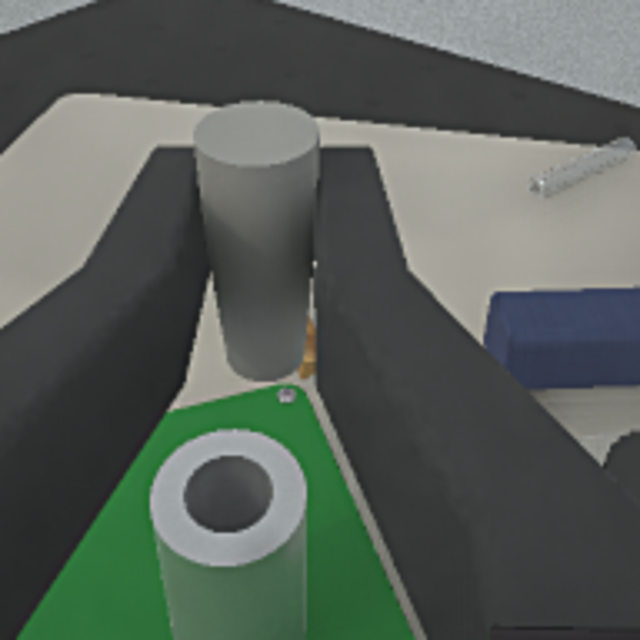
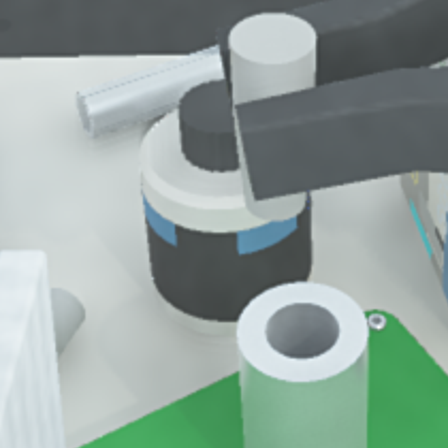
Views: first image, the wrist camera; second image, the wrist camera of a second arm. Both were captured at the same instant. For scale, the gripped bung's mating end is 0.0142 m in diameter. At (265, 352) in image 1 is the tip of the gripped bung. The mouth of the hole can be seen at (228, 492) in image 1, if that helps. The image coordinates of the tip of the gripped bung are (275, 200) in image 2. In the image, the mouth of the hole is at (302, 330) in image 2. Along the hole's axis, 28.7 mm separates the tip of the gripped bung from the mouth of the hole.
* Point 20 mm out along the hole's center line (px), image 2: (300, 255)
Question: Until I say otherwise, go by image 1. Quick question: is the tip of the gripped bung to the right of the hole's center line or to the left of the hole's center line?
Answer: Right
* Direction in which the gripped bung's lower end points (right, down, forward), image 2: [0.00, 0.84, 0.55]
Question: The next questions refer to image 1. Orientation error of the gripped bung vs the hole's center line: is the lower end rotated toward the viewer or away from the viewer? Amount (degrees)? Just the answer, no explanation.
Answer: 1.2° away
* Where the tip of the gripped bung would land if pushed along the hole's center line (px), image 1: (269, 476)
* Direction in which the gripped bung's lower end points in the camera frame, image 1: [0.01, 0.82, 0.58]
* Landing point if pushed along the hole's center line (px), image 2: (279, 308)
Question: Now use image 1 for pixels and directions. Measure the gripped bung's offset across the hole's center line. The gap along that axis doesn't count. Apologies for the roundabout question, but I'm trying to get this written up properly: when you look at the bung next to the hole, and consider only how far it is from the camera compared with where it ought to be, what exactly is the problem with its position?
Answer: It's too far from the camera
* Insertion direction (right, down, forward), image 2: [0.02, 0.83, 0.55]
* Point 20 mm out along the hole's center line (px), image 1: (221, 409)
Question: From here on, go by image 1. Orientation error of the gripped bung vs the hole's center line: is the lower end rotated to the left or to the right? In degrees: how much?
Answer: 0.2° right
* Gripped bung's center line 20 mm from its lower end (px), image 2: (273, 116)
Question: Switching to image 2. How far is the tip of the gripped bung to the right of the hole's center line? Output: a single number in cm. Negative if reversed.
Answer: -0.4
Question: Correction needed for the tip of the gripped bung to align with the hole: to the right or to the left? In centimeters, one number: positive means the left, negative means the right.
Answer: -0.4
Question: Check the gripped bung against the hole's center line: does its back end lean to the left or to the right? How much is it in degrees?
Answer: 1.2° right
